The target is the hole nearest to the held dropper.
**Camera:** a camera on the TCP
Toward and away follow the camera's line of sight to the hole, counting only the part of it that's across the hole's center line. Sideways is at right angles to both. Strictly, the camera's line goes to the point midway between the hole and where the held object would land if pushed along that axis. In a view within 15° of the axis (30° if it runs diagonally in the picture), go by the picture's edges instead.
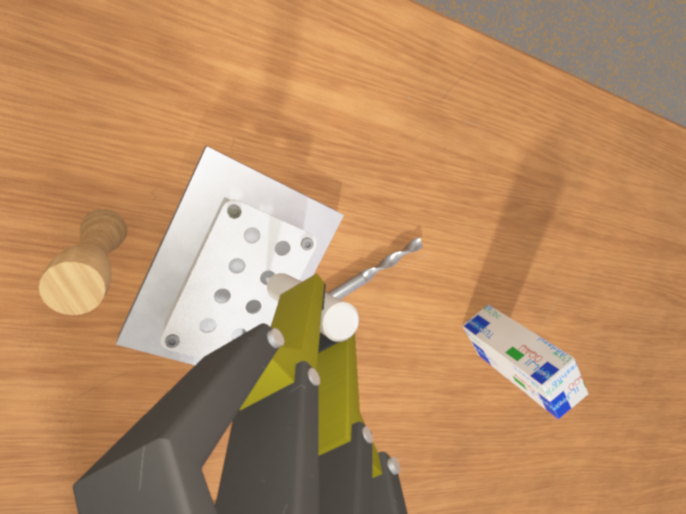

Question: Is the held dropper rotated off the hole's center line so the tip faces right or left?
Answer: Left
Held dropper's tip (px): (267, 279)
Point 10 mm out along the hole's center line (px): (271, 284)
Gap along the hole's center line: 0.3 mm
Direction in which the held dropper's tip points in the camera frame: [-0.45, -0.13, 0.88]
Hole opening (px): (268, 277)

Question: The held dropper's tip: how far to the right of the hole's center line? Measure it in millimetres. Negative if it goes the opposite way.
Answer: -0.7

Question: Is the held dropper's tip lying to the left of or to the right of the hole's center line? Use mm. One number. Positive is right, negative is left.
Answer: -0.7

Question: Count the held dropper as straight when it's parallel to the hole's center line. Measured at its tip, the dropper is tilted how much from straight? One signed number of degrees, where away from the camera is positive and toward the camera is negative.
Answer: +6°

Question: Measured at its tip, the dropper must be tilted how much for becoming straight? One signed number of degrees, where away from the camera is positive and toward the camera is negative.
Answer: -6°
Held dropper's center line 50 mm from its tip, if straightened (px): (290, 320)
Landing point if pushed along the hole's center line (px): (266, 278)
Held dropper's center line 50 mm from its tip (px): (301, 298)
